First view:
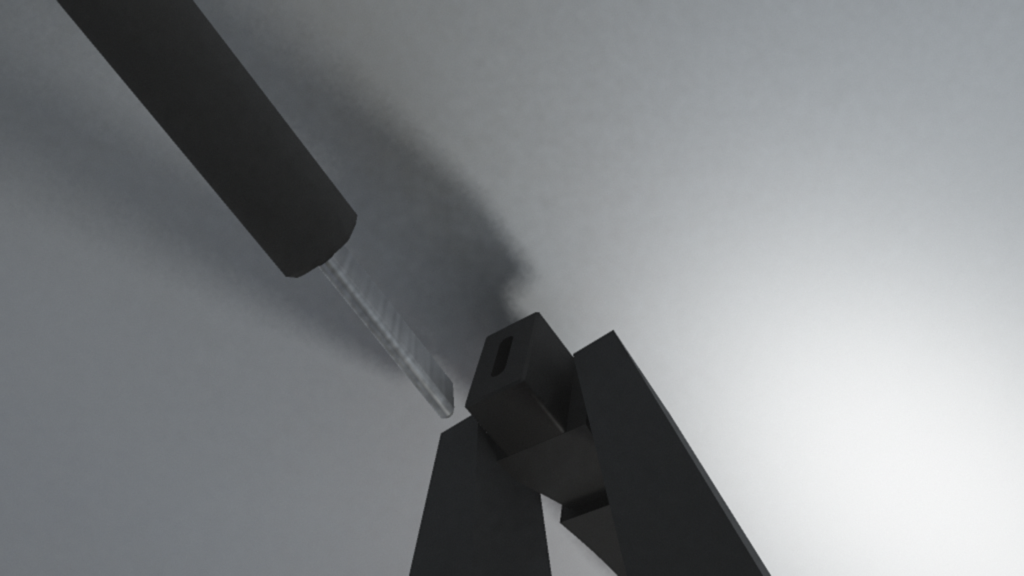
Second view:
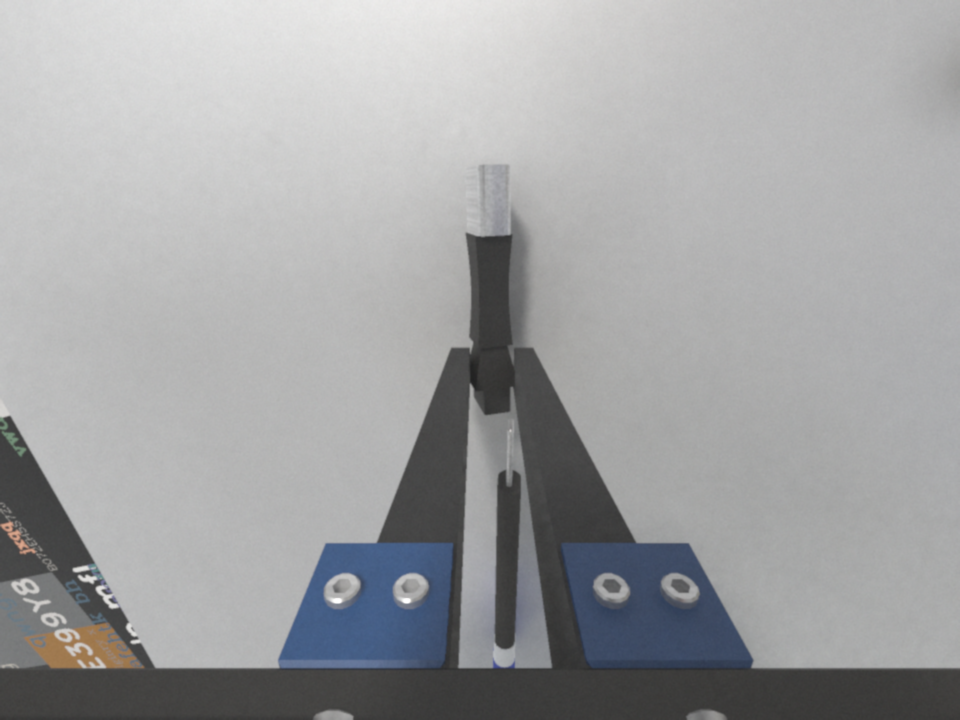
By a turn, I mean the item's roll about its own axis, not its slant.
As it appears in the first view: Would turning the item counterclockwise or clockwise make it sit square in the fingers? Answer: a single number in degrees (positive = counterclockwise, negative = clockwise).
15
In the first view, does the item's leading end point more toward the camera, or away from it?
Toward
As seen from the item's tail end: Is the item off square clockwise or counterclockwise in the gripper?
Counterclockwise
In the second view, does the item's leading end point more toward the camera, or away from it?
Away
